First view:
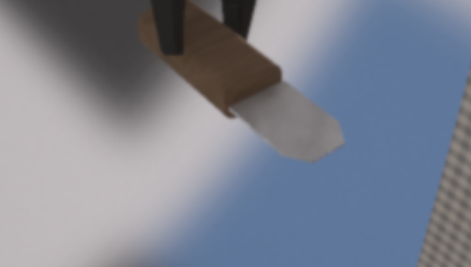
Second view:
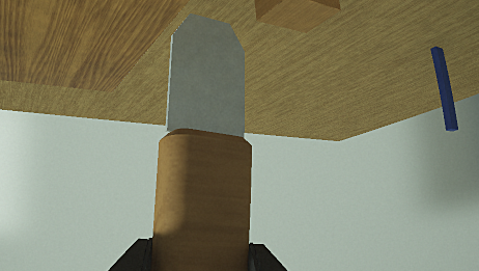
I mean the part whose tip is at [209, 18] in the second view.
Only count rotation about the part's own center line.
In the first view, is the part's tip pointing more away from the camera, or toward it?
Toward
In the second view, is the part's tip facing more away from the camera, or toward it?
Away
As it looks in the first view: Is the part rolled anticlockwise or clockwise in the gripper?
Anticlockwise
